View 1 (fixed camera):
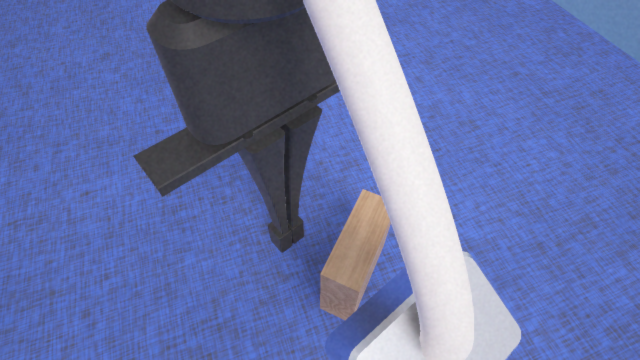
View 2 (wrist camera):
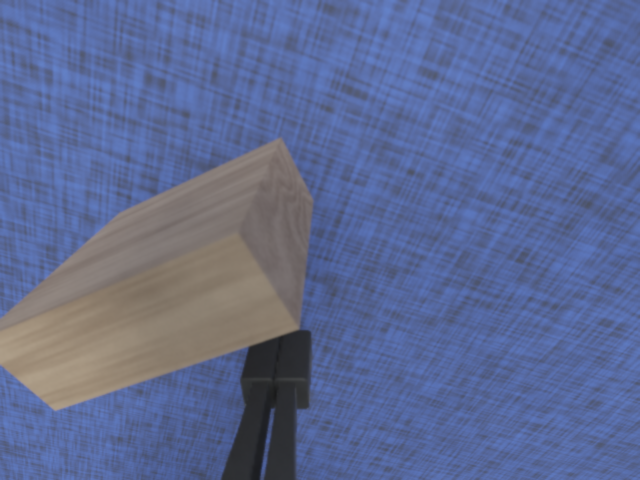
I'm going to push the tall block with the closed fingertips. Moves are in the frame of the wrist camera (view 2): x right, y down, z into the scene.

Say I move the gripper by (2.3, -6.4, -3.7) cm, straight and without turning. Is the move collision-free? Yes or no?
No
